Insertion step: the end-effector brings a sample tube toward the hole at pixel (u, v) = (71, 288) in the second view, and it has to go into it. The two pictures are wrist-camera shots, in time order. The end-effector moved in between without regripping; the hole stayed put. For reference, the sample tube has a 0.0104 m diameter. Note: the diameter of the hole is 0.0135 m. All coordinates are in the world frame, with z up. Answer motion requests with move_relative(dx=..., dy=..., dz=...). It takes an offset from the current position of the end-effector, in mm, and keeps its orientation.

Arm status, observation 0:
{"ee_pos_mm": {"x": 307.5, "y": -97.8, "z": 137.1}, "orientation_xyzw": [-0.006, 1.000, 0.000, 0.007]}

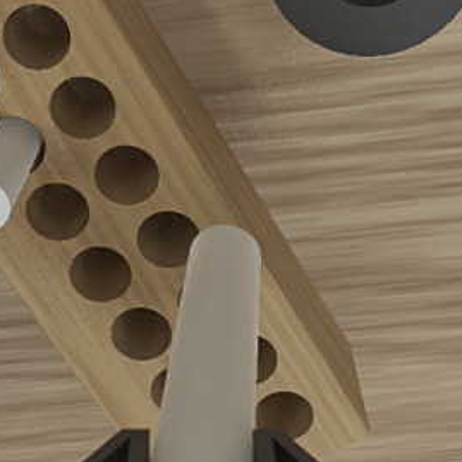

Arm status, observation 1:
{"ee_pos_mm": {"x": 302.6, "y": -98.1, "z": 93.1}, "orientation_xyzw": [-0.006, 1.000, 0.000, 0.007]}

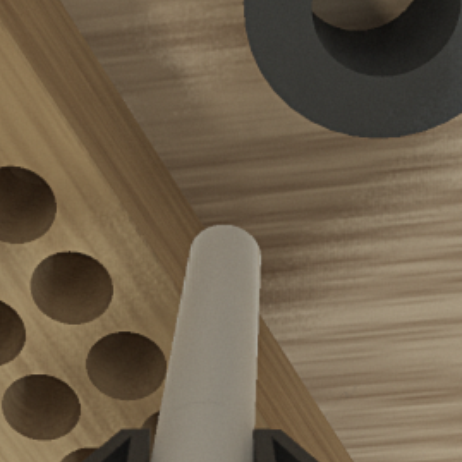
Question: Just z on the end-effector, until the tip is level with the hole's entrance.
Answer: move_relative(dx=0.0, dy=0.0, dz=-10.0)
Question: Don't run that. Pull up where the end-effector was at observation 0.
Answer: {"x": 307.5, "y": -97.8, "z": 137.1}
